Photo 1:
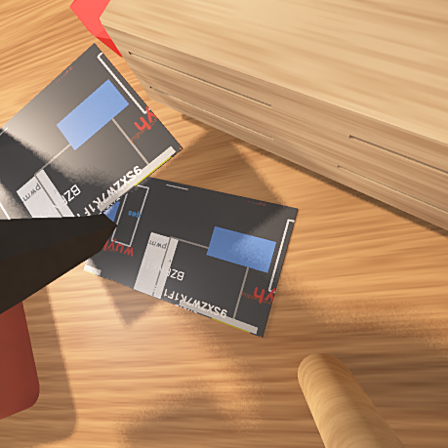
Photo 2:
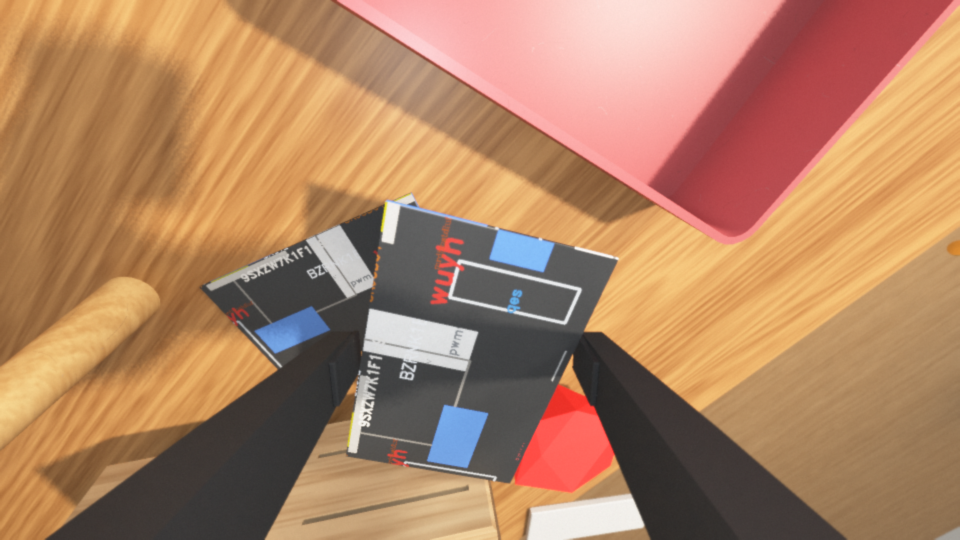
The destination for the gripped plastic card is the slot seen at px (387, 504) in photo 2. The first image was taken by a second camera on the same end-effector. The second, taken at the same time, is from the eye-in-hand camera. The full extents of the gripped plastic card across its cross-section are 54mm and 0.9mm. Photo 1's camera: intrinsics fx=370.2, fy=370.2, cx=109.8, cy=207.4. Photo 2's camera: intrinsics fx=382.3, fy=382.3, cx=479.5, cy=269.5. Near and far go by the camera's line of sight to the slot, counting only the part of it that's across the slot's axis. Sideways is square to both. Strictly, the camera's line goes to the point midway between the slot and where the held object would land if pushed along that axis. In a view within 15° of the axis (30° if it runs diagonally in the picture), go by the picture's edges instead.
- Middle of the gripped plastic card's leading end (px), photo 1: (136, 92)
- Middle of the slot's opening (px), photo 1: (192, 77)
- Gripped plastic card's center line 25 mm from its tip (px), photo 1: (82, 138)
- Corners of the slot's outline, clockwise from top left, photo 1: (128, 51), (270, 104), (270, 108), (130, 54)
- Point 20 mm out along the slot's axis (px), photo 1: (159, 128)
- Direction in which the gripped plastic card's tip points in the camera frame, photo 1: [0.77, -0.62, -0.17]
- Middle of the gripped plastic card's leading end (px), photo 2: (430, 469)
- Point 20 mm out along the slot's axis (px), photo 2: (373, 467)
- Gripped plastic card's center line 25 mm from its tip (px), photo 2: (447, 416)
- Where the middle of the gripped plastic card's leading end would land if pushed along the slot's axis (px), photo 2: (435, 490)
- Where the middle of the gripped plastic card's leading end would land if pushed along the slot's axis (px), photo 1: (154, 64)

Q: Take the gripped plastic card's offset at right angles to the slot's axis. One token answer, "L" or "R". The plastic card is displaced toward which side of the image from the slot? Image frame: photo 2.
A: R

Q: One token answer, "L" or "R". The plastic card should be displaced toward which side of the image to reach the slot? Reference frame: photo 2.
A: L

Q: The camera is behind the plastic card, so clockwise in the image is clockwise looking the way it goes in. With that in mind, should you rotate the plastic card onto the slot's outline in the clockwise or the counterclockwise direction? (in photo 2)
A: Rotate it in the counterclockwise direction.

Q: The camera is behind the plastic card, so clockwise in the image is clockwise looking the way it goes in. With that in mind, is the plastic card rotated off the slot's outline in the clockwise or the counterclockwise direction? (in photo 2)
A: It's rotated off in the clockwise direction.

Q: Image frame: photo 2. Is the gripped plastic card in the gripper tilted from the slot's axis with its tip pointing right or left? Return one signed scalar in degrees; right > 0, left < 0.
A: -19.1

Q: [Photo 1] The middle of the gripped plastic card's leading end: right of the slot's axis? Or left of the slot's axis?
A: Left

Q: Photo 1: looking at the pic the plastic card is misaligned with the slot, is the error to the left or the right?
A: to the left

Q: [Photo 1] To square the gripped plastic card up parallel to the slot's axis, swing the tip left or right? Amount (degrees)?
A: Left, 18.0 deg

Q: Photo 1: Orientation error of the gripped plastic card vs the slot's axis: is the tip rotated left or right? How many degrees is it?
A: Right, 18.0 deg
